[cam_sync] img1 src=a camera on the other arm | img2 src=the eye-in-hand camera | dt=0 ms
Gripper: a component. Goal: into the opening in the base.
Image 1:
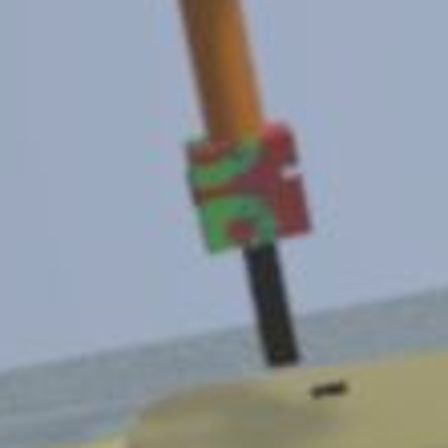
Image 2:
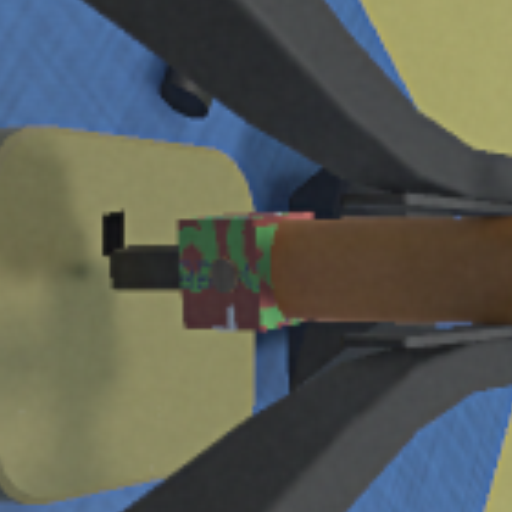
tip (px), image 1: [282, 363]
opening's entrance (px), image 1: [328, 389]
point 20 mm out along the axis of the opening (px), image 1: [303, 184]
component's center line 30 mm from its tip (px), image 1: [219, 49]
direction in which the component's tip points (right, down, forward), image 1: [0.17, 0.98, 0.11]
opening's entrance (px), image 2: [112, 235]
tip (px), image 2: [119, 269]
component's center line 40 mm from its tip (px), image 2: [447, 270]
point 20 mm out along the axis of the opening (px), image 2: [268, 233]
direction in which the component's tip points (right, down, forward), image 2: [-0.89, 0.00, 0.45]
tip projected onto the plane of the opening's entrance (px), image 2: [89, 269]
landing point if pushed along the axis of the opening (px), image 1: [287, 404]
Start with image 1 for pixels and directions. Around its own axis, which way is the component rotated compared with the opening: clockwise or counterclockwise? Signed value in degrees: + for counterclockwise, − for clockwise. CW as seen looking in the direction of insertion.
6.2
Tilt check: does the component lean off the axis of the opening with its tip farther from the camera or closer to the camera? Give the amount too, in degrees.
farther, 0.1 degrees
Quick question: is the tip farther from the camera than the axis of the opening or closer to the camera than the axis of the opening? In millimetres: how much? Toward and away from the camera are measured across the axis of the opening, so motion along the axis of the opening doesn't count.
closer, 3.6 mm
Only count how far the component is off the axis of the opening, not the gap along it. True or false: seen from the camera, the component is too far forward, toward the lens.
True
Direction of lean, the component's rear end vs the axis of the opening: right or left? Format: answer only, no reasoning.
left
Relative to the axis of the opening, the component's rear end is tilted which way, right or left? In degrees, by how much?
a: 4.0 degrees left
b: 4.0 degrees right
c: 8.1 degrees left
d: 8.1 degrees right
a
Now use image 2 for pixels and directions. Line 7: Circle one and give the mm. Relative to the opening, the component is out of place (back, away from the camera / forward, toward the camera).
Forward, toward the camera, 3.9 mm
